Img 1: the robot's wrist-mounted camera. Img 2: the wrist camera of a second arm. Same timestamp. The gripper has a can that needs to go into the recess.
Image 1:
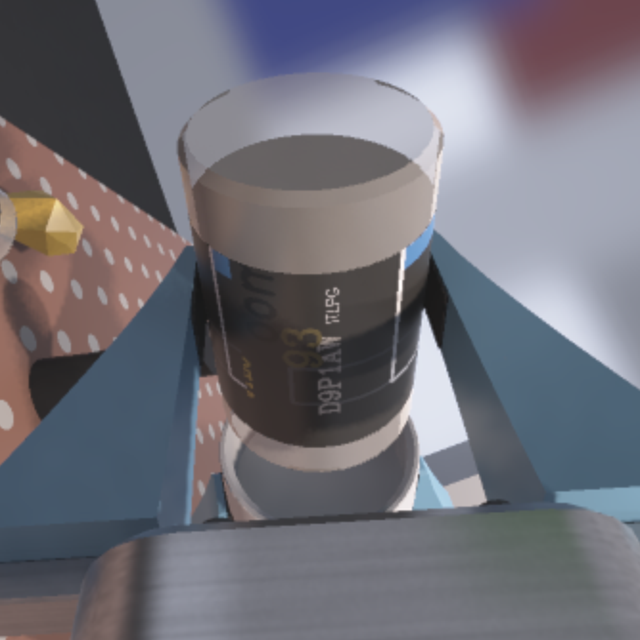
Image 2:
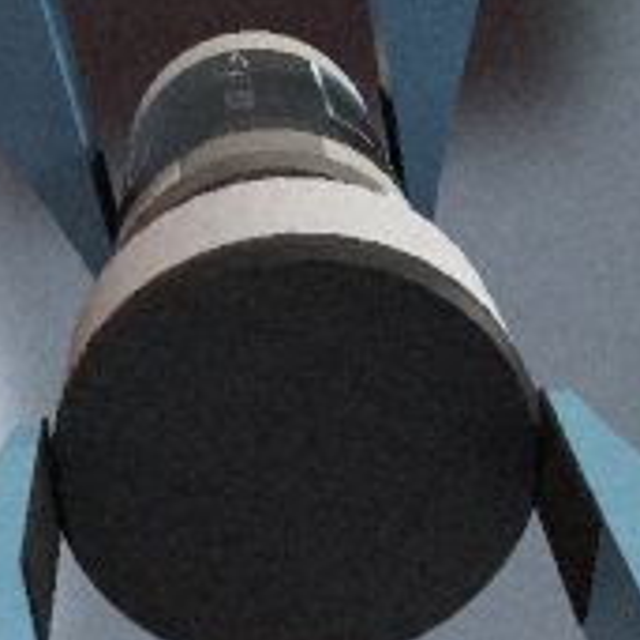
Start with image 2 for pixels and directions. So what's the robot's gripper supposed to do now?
It's lined up and straight, so slide it straight in.
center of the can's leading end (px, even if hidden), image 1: [316, 392]
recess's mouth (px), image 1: [318, 441]
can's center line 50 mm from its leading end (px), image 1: [311, 250]
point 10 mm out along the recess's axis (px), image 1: [317, 420]
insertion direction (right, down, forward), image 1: [0.06, 0.77, 0.63]
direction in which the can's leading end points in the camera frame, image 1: [0.06, 0.77, 0.63]
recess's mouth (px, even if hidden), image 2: [285, 389]
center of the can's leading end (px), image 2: [273, 318]
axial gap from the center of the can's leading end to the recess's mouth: 23 mm
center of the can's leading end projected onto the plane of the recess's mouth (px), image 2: [283, 390]
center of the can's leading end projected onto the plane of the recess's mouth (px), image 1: [317, 441]
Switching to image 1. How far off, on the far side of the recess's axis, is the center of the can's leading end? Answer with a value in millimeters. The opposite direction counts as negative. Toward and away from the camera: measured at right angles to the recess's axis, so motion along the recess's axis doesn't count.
0
